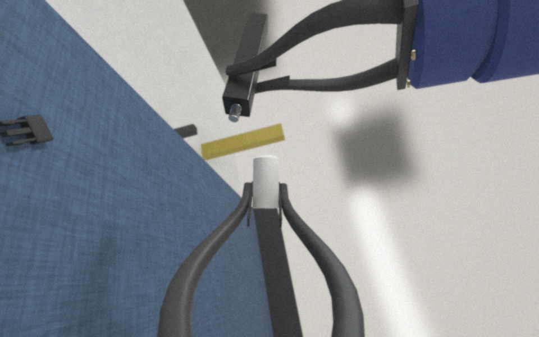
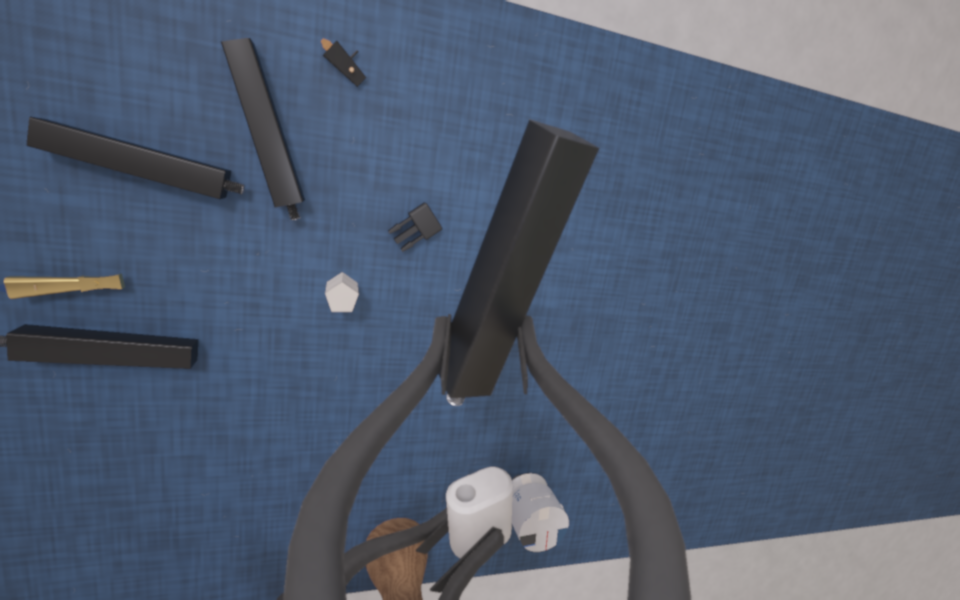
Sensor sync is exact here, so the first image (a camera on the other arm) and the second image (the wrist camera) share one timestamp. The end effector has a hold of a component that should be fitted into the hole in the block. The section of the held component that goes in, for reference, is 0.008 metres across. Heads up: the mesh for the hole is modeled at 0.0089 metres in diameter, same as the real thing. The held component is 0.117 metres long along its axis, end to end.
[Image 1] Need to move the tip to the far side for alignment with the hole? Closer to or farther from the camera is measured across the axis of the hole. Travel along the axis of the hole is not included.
no
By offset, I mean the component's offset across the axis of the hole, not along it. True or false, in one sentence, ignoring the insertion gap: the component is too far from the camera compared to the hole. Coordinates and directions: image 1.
True, it is too far from the camera.
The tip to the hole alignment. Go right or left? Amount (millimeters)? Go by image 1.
24 mm right
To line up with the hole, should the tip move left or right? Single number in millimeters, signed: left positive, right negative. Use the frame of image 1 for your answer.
-24
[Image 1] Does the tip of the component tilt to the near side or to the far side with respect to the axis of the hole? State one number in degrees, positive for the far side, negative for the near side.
-17.2
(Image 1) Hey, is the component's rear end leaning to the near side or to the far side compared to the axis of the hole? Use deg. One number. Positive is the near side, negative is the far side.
-17.2
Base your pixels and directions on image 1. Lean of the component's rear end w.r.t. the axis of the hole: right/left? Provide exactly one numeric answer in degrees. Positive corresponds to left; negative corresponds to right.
-9.1
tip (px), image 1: [233, 119]
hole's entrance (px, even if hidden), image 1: [266, 157]
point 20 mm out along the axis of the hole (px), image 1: [266, 129]
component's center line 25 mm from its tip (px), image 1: [239, 94]
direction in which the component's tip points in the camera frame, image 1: [-0.14, 0.87, -0.46]
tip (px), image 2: [454, 399]
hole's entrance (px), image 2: [465, 493]
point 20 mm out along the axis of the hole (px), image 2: [464, 460]
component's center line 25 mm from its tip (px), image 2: [472, 356]
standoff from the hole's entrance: 30 mm
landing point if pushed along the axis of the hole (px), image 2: [457, 446]
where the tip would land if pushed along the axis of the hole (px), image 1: [232, 158]
